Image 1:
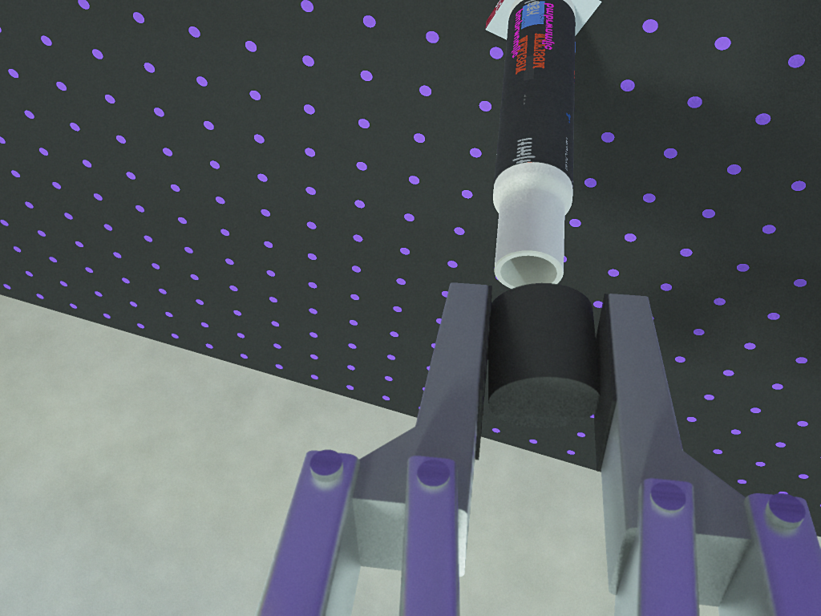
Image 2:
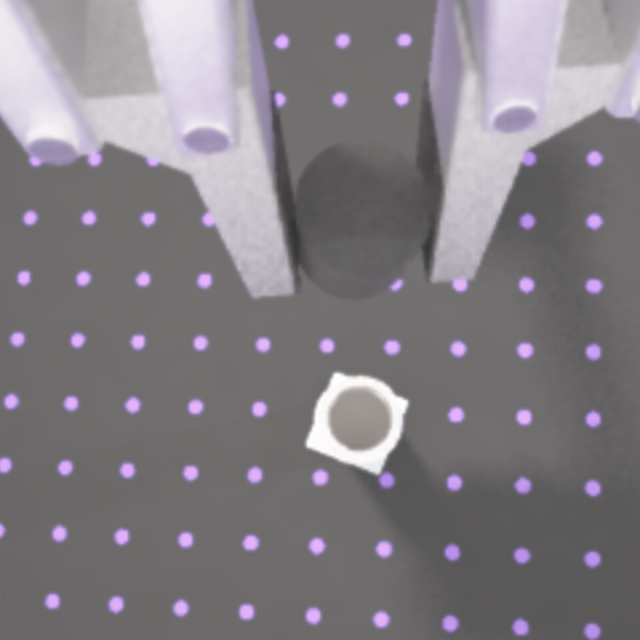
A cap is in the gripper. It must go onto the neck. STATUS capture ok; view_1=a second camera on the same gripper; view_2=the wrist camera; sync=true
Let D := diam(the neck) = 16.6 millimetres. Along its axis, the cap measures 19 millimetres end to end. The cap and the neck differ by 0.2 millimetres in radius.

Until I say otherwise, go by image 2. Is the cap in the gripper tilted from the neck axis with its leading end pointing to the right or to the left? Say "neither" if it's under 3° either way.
Left
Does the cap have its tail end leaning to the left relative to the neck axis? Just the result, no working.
No
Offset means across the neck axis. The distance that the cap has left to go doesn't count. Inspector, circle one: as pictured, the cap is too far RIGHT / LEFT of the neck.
Left
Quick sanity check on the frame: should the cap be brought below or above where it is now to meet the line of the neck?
Below
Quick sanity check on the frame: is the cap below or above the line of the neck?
Above
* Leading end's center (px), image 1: (539, 312)
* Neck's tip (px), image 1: (528, 273)
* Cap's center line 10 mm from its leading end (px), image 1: (542, 357)
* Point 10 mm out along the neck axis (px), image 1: (526, 307)
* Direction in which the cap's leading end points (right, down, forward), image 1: [0.05, -0.83, 0.55]
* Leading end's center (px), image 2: (353, 241)
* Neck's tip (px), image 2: (359, 418)
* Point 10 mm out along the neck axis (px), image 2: (360, 417)
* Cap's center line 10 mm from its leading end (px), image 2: (358, 225)
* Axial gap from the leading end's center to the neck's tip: 30.5 mm
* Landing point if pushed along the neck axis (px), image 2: (353, 278)
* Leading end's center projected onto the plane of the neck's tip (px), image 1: (544, 192)
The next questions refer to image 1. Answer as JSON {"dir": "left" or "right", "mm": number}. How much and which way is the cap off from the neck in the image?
{"dir": "right", "mm": 2.7}
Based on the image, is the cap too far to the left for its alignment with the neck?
No
